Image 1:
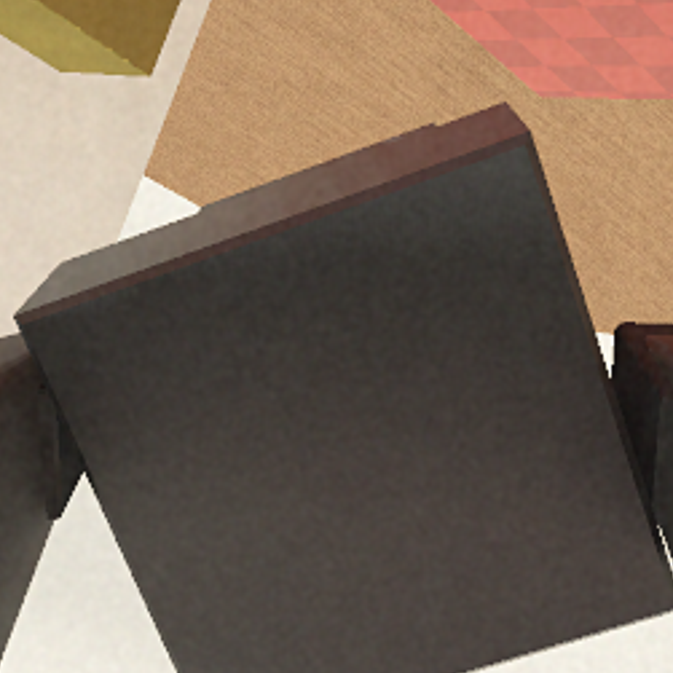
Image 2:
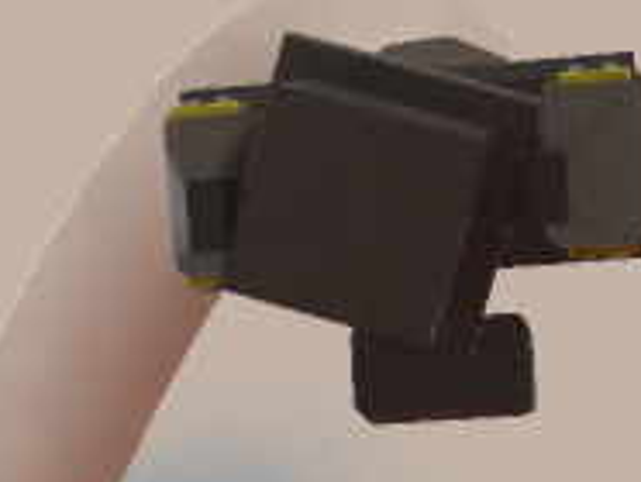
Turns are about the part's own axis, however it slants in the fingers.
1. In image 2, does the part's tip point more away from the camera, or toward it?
toward
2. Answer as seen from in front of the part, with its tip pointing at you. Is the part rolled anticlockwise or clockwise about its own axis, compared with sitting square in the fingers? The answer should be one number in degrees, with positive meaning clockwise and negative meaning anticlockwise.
20.2
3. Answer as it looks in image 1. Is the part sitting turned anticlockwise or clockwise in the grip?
anticlockwise
